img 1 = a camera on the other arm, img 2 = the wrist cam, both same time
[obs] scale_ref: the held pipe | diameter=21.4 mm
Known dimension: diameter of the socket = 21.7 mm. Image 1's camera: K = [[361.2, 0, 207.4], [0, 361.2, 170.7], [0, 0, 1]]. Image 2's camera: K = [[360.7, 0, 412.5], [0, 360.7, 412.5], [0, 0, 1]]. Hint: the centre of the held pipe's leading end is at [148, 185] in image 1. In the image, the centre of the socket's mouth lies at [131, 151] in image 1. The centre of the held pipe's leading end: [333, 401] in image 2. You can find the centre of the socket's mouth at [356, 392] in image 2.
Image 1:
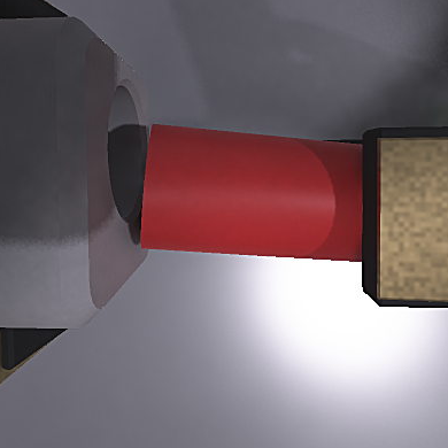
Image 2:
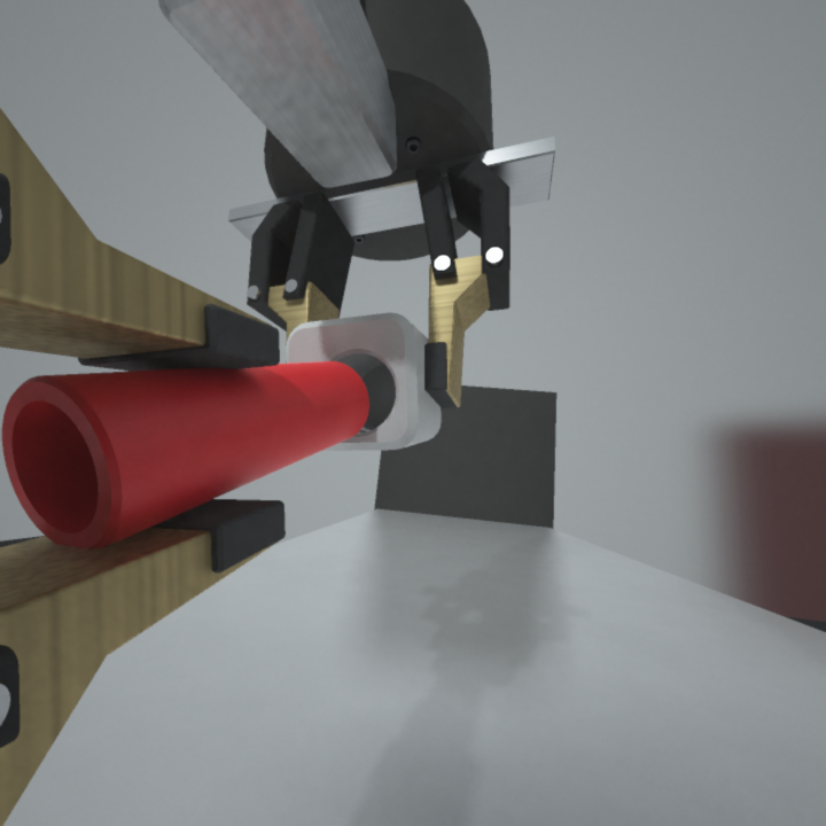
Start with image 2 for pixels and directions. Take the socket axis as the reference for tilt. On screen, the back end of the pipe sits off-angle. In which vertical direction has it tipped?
Down
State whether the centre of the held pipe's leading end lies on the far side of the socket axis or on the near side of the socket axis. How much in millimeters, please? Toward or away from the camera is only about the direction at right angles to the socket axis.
5.4 mm to the far side
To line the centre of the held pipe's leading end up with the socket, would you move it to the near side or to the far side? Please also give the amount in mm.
5.4 mm to the near side
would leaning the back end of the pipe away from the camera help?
no
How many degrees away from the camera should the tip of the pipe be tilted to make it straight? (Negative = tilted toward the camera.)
4°
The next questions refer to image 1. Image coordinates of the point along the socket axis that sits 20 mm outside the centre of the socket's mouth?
[252, 150]
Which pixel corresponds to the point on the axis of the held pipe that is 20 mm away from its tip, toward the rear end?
[261, 194]
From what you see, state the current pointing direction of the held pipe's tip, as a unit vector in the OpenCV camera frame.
[-0.99, -0.09, -0.11]
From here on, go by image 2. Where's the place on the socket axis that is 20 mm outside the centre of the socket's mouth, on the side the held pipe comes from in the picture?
[318, 387]
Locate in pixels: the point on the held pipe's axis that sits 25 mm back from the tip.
[265, 417]
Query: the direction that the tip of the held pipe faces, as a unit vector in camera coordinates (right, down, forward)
[0.34, -0.16, 0.93]
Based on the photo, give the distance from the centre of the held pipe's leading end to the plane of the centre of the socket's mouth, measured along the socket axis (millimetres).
2.2
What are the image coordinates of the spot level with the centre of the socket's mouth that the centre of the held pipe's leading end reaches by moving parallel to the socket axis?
[337, 402]
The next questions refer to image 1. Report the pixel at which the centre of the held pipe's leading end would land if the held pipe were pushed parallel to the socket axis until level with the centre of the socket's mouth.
[135, 185]
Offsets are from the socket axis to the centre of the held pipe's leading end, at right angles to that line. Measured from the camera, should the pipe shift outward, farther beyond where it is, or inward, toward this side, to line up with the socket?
Inward
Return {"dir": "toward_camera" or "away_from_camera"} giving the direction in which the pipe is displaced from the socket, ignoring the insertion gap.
{"dir": "away_from_camera"}
